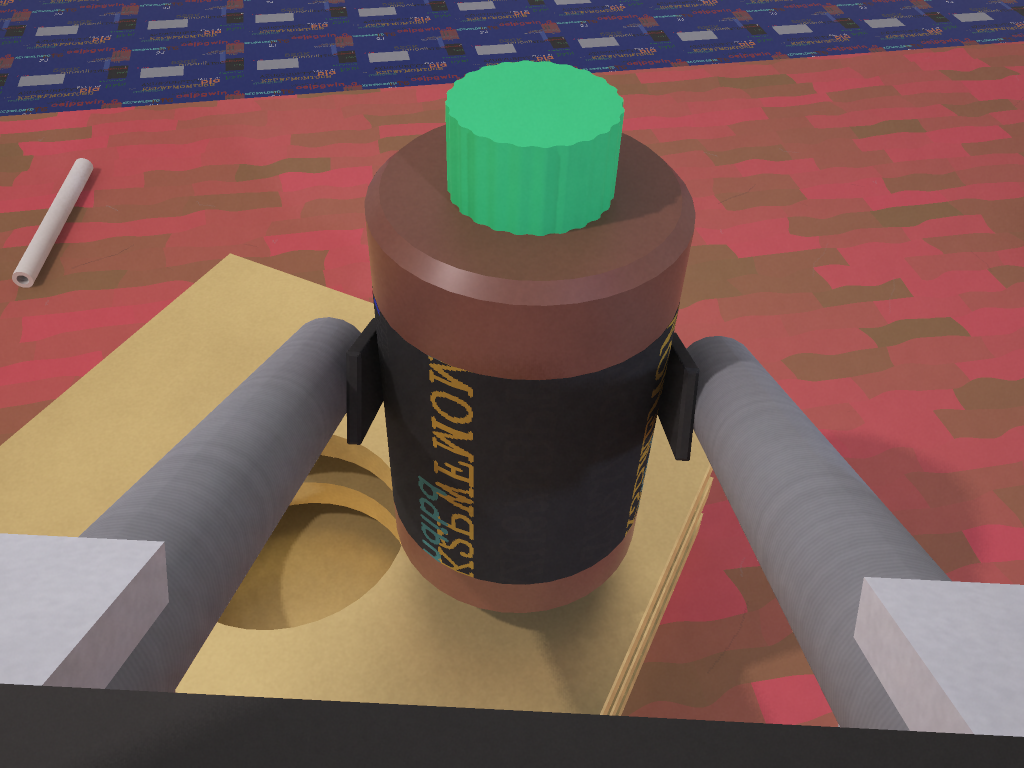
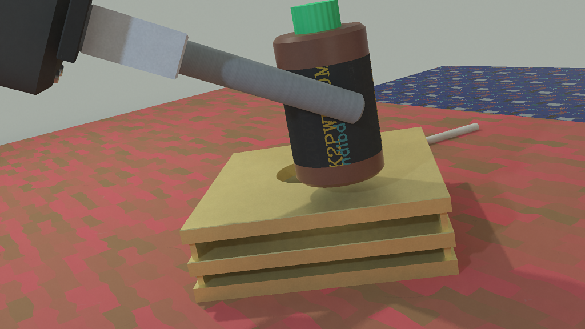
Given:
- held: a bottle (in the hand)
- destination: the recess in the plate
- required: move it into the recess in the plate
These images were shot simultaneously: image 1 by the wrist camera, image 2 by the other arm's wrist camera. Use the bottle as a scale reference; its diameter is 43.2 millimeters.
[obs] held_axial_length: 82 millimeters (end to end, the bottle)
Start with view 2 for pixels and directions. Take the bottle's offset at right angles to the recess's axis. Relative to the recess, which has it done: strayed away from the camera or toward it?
toward
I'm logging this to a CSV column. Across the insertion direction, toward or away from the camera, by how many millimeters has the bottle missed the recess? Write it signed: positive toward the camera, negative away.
42.4
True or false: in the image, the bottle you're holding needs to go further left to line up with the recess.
True
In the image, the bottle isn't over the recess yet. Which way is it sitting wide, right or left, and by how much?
Right, 11.8 mm
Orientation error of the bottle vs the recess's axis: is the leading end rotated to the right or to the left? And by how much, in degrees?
0 degrees
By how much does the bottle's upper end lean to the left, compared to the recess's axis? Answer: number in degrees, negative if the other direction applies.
0
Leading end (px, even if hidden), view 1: (514, 515)
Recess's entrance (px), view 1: (284, 521)
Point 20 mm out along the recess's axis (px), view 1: (268, 452)
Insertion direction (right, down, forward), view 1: [-0.03, 0.71, 0.70]
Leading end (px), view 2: (340, 173)
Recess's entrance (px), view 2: (317, 169)
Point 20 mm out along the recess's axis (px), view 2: (311, 134)
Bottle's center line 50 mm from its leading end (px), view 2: (324, 72)
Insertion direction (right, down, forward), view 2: [0.17, 0.95, 0.27]
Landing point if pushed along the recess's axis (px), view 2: (343, 189)
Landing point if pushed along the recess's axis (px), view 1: (513, 541)
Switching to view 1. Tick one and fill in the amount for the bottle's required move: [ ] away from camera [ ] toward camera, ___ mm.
Away from camera, 11.1 mm
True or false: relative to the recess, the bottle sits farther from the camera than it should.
False
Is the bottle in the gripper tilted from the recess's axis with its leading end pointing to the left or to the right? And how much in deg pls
0 degrees
